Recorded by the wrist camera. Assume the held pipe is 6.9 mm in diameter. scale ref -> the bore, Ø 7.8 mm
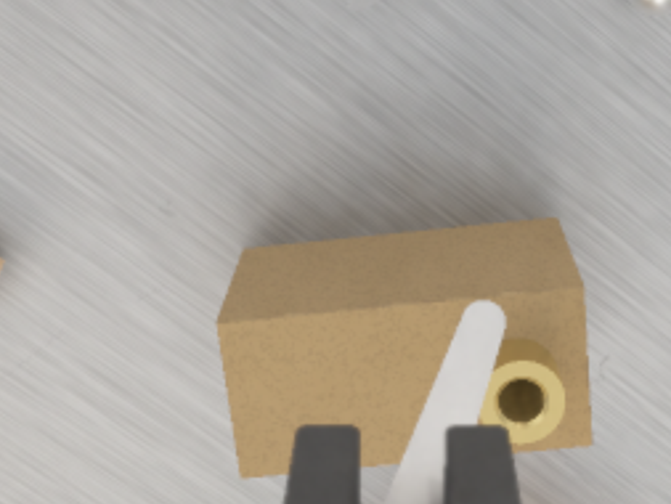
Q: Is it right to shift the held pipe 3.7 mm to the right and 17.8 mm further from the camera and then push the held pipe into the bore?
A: Not yet. Tilt the held pipe's back end 6° to the right and 5° further from the camera, pivoting on its leading end. Then make that move, and slide it straight in.

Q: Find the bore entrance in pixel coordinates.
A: (521, 402)

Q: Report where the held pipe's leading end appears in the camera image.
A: (483, 322)

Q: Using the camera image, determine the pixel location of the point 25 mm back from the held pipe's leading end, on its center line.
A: (470, 360)

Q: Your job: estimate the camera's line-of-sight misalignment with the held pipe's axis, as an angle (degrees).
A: 13

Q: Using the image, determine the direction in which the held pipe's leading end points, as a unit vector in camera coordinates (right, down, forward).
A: [0.13, -0.36, 0.92]

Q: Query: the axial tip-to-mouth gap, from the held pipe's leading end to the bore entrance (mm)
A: 9.2

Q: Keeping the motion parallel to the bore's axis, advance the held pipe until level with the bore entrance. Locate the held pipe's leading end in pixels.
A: (481, 306)
